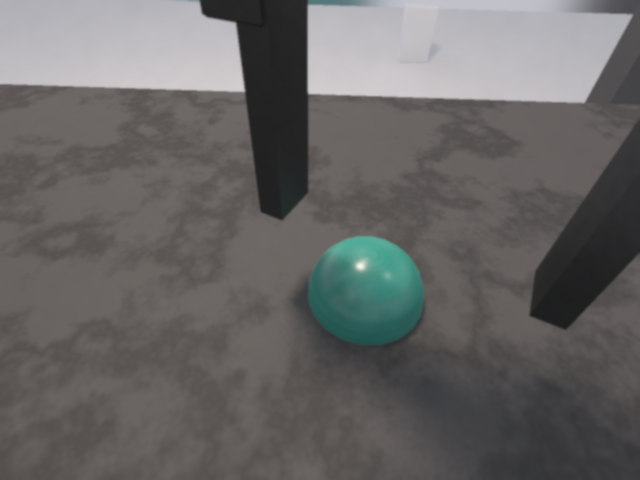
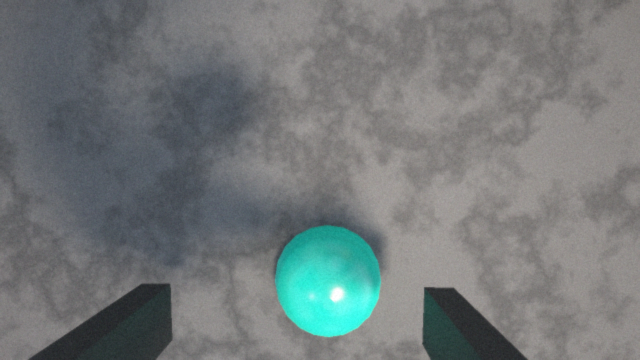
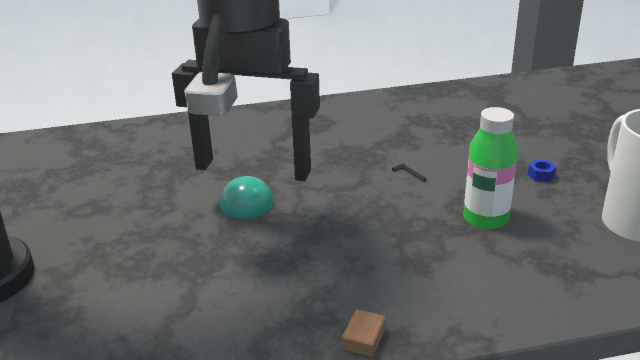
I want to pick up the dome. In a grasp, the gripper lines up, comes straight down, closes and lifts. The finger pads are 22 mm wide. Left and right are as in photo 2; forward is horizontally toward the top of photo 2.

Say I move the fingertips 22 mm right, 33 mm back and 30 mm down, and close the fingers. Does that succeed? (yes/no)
no

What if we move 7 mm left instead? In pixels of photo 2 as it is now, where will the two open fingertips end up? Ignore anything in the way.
(154, 309) and (401, 313)

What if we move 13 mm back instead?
(174, 343) and (421, 347)

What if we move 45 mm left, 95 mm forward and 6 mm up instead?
(21, 51) and (299, 51)

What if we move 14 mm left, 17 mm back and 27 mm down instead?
(177, 312) and (372, 315)

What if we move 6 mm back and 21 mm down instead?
(199, 297) and (404, 300)

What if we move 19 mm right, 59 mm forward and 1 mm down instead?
(218, 156) and (476, 158)
